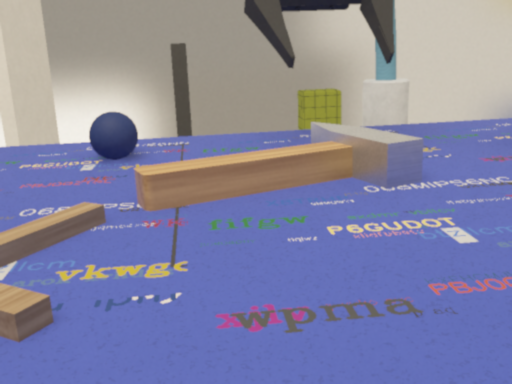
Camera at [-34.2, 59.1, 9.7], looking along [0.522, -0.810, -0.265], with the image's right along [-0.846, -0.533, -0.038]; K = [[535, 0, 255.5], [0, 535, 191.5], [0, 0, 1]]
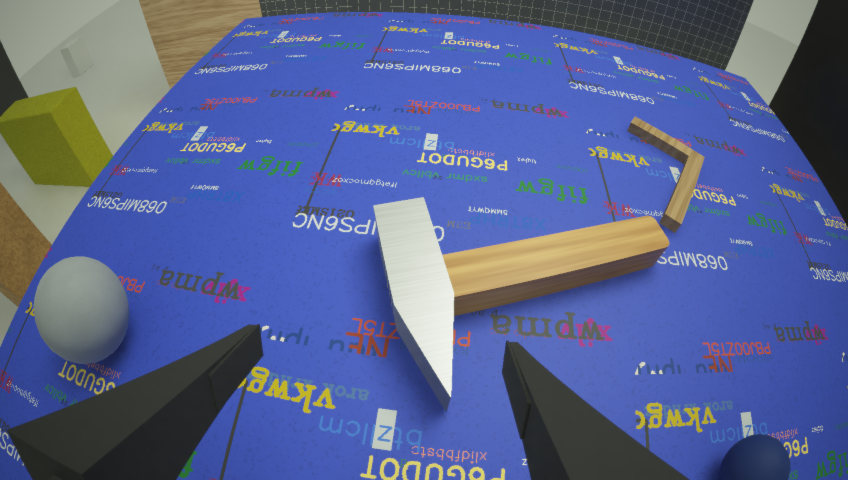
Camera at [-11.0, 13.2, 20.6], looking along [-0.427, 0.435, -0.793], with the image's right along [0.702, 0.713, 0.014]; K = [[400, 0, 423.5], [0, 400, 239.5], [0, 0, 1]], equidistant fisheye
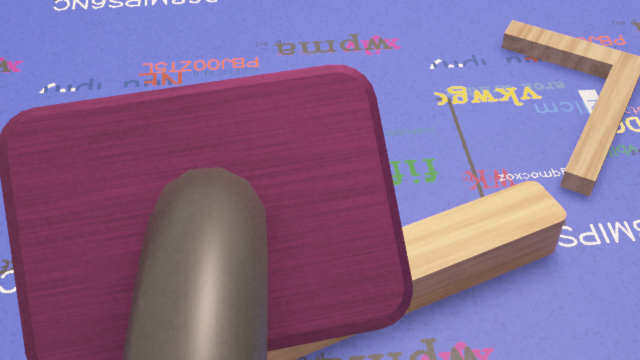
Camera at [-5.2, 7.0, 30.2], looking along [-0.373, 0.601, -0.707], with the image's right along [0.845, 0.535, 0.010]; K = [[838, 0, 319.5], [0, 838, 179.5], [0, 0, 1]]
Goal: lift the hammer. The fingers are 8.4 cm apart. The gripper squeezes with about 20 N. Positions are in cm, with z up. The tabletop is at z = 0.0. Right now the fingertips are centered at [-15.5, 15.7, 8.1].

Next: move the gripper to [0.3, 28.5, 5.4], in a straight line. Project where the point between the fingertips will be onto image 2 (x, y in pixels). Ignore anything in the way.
[782, 380]

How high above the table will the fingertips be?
5.4 cm

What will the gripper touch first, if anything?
Nothing

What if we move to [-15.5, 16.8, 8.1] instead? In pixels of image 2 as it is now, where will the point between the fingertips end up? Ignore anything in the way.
[402, 331]

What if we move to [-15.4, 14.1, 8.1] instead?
[342, 382]

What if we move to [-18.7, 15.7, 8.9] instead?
[316, 279]

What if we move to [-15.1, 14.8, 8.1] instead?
[364, 375]

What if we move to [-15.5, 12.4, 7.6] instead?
[304, 415]

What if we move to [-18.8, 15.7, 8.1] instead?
[320, 289]

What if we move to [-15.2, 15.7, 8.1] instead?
[383, 356]

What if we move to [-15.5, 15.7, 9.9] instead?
[373, 328]
